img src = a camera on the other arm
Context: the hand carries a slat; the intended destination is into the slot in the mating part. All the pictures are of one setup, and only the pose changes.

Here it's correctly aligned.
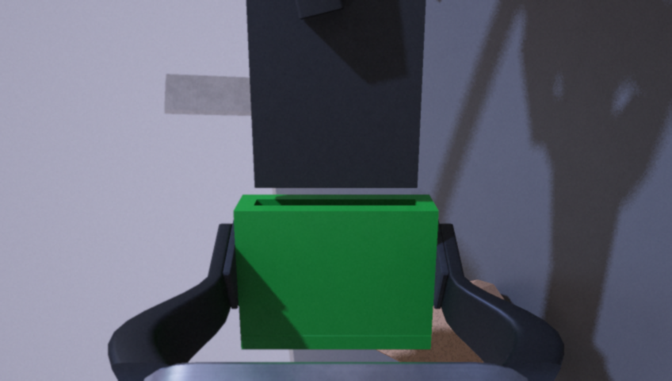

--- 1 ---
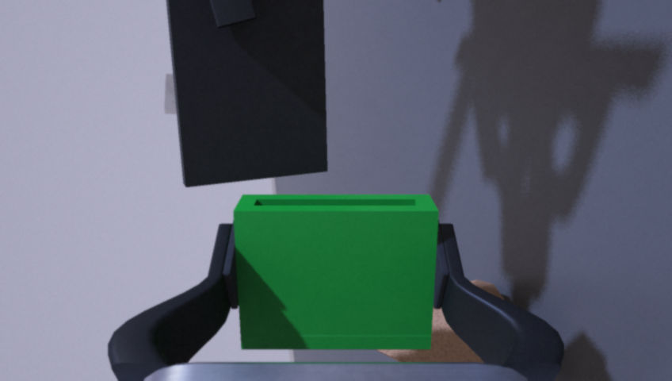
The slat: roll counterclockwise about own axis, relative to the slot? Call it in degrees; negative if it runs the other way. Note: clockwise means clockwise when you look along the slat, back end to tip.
24

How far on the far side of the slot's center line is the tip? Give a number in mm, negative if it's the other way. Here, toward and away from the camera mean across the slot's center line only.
16

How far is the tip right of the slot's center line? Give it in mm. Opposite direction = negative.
-20

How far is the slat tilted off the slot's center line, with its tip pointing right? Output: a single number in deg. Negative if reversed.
1
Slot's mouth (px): [335, 202]
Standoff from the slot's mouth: 2 mm
